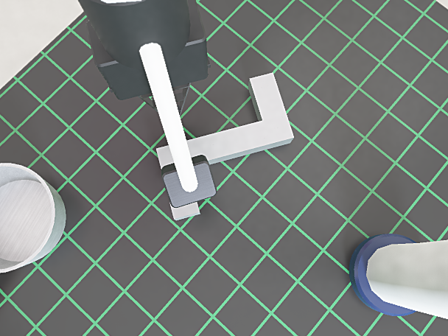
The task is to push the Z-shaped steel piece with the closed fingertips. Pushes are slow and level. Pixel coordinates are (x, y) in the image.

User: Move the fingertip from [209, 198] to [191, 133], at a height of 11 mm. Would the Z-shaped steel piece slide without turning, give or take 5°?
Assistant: No.
